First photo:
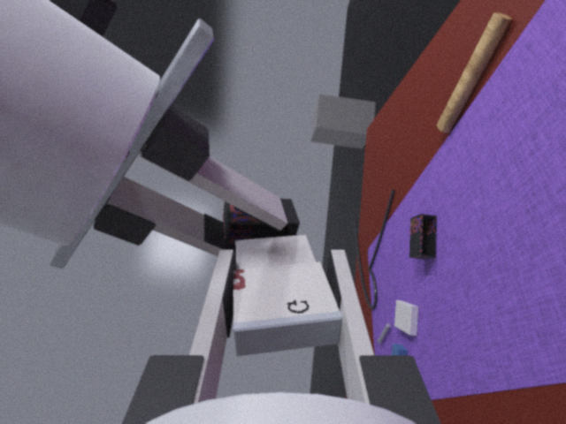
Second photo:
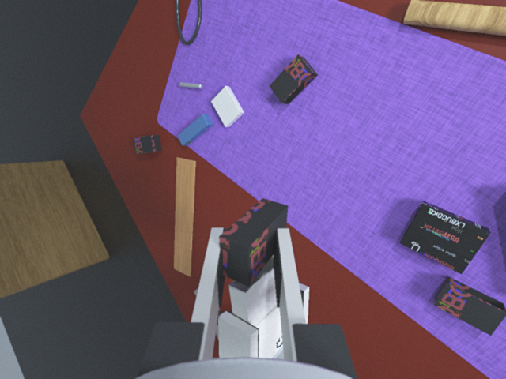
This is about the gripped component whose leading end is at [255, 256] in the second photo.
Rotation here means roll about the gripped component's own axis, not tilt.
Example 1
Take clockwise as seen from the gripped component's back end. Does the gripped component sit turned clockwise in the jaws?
Yes
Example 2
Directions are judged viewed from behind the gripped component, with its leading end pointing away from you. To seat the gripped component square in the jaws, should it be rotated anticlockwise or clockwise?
Anticlockwise
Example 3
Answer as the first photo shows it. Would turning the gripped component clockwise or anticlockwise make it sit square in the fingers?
Clockwise
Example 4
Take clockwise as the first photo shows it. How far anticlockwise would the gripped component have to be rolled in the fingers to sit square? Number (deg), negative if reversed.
-30
